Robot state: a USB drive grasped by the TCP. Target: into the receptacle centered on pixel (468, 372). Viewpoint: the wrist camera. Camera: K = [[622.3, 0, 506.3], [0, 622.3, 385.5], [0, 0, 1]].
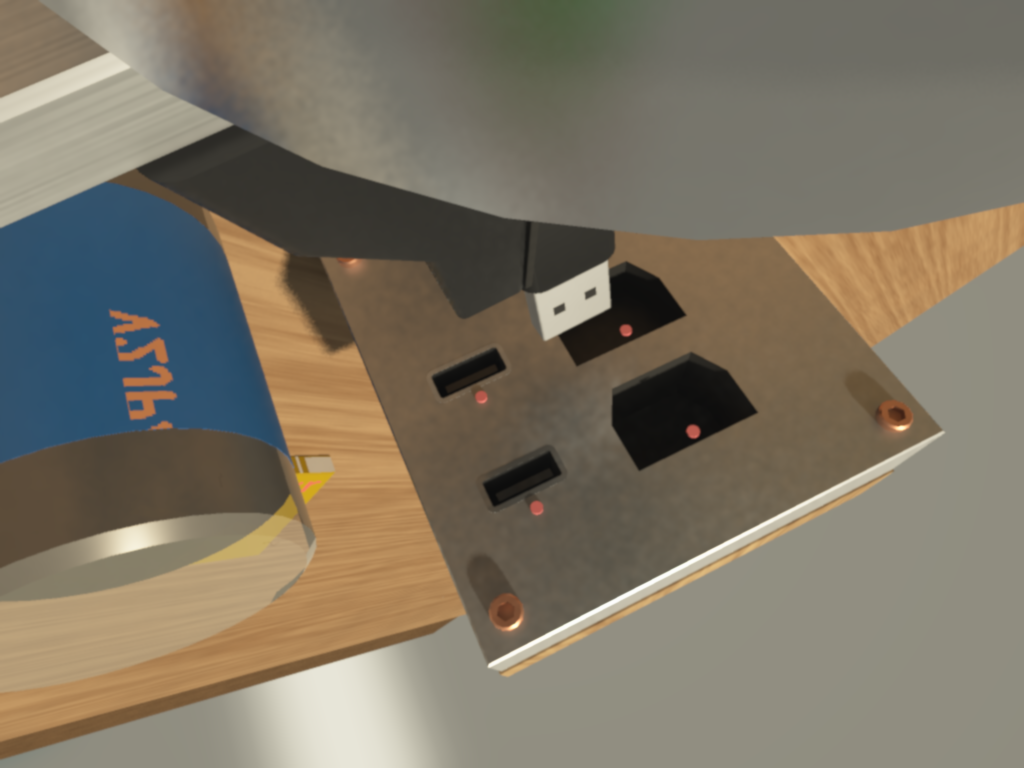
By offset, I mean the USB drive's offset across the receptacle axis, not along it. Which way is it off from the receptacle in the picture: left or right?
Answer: Right
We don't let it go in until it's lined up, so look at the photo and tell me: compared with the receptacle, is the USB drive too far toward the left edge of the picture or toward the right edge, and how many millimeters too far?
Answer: Toward the right edge, 18.2 mm
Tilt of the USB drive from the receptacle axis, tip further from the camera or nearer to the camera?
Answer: Nearer
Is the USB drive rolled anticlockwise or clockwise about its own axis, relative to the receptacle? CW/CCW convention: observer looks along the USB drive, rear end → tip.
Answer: Anticlockwise
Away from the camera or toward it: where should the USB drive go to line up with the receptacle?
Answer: Toward it
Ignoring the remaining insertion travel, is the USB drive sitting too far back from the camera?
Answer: Yes.
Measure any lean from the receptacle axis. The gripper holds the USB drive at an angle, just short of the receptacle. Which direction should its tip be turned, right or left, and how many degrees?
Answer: Left, 4.1 degrees
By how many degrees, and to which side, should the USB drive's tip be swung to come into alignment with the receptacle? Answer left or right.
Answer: 4.1 degrees, left
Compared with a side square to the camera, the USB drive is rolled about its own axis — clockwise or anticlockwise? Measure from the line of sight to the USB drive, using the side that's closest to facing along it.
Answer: Anticlockwise
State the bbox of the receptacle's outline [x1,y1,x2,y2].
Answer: [430, 346, 508, 399]
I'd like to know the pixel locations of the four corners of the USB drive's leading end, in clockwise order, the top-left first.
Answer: (531, 323), (596, 290), (611, 308), (544, 342)
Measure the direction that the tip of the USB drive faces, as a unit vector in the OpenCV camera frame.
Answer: [0.18, 0.54, 0.82]
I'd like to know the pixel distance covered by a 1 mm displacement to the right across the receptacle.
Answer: 5.7
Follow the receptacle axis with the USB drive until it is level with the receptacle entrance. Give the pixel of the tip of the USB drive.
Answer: (571, 352)
